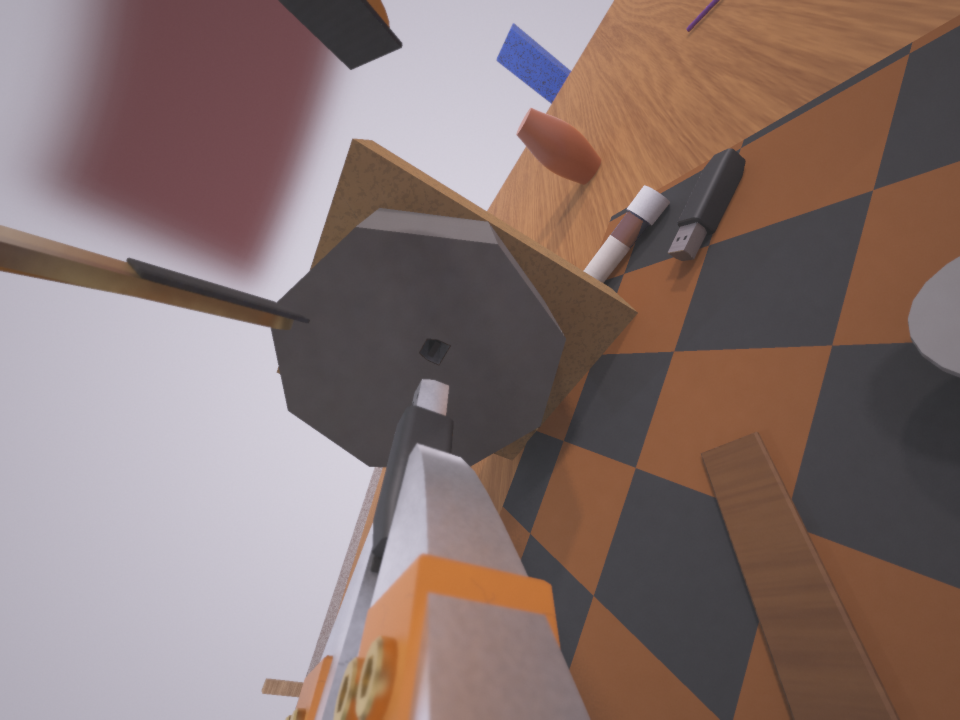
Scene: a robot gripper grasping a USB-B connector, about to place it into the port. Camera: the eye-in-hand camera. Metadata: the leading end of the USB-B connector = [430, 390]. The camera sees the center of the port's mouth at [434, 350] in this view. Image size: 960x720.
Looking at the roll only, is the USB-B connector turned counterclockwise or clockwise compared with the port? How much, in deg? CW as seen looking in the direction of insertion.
3° counterclockwise

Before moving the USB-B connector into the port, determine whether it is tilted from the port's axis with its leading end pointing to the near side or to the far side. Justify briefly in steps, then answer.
Leading end at [430, 390]
10 mm back along its center line: [426, 417]
If it were straight, that would be at [428, 414]
The difference has a component of 3.4 px to the far side
At about 3.08 px/mm, that's 3.4 / 3.08 = 1.1 mm
Its back end leans asin(1.1 / 10) = 6° that way, so its leading end points to the near side
=> near side

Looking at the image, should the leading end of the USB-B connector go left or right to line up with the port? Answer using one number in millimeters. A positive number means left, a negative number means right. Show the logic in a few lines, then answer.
Leading end at [430, 390], port at [434, 350]
Gap along the axis ≈ 28.5 mm
Pushed straight in, it lands at [436, 340]
Its miss has a component of 1.0 px right
Scale that way ≈ 2.92 px/mm
Offset = 1.0 / 2.92 = 0.3 mm
=> 0.3

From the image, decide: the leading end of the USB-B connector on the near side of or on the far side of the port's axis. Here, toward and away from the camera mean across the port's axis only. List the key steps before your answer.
Leading end at [430, 390], port at [434, 350]
Gap along the axis ≈ 28.5 mm
Pushed straight in, it lands at [436, 340]
Its miss has a component of 10.4 px to the near side
Scale that way ≈ 2.53 px/mm
Offset = 10.4 / 2.53 = 4.1 mm
=> near side

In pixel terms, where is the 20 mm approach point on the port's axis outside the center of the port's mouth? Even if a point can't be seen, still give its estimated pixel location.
[430, 384]
